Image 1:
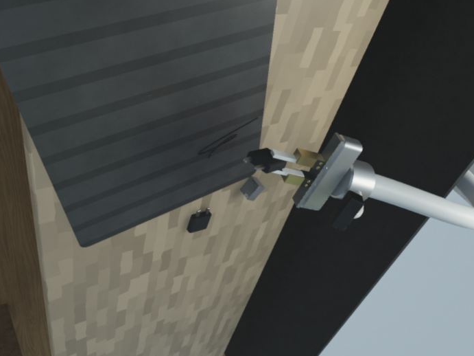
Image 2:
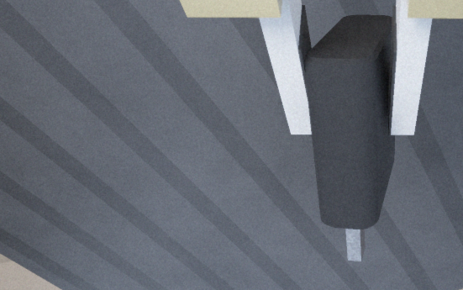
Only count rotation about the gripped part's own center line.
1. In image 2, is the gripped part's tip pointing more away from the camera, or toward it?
away
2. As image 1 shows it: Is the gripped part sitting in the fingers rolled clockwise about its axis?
no
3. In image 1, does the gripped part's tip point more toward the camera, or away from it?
toward
